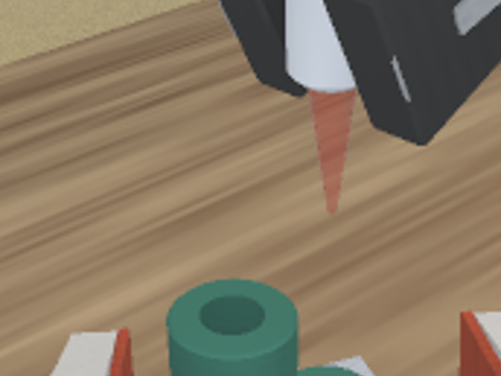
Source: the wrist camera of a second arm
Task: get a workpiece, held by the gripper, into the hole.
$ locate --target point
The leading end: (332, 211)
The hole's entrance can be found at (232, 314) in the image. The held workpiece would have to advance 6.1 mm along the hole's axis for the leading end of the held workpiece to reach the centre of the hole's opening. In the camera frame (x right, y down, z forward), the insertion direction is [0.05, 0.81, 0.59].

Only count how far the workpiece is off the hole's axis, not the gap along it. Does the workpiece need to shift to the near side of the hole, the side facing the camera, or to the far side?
near

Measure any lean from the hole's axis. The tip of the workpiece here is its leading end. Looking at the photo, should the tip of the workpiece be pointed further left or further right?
It should be pointed further left.
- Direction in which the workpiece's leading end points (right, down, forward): [0.09, 0.75, 0.66]
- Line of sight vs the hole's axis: 53°
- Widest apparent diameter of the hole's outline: 66 px
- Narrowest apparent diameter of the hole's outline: 40 px

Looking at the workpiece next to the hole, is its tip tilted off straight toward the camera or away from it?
Its tip is tilted off away from the camera.
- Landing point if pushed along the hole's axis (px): (330, 256)
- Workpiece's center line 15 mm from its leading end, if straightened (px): (336, 88)
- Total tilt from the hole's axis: 6°
